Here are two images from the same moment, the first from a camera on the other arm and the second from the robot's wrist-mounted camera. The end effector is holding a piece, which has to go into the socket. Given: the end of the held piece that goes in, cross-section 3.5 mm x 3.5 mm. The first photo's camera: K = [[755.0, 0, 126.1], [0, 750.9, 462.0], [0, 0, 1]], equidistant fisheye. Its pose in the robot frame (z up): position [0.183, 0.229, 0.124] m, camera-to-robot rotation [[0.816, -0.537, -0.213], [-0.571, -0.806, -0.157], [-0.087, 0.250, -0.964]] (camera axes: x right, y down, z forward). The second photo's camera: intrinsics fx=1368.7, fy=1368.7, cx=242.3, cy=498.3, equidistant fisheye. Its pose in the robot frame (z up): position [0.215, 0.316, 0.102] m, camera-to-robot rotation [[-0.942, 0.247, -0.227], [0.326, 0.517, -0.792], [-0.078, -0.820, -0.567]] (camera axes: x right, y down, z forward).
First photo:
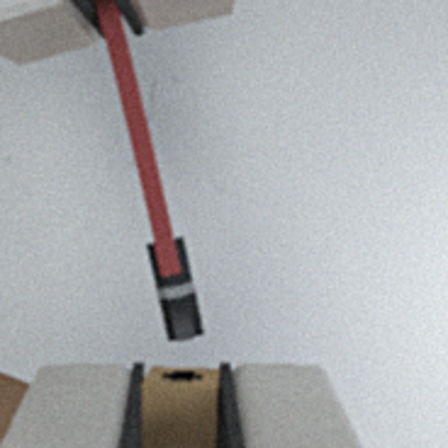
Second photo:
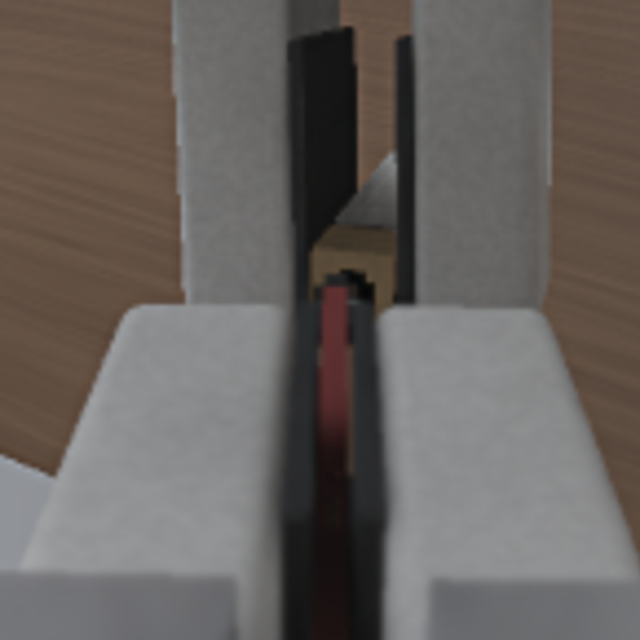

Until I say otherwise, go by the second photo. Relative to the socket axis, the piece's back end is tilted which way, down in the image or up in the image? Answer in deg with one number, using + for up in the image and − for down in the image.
0
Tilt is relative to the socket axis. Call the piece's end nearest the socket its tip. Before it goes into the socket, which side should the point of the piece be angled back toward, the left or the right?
It should be angled back toward the right.
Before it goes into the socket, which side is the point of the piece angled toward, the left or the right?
It's angled toward the left.
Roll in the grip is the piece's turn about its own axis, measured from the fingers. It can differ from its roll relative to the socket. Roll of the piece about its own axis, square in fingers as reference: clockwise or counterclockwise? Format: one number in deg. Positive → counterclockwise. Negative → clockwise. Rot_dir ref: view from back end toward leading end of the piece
2
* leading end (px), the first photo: (186, 337)
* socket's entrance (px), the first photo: (182, 376)
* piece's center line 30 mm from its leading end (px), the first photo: (113, 26)
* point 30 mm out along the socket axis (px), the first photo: (180, 63)
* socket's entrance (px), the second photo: (352, 292)
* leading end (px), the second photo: (336, 293)
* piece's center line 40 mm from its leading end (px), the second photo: (333, 541)
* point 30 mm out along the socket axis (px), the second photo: (255, 441)
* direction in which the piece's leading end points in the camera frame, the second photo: [0.07, -0.47, 0.88]
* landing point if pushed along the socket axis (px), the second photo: (347, 277)
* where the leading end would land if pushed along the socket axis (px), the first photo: (186, 379)
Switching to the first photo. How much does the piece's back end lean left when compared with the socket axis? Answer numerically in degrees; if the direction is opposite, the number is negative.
12
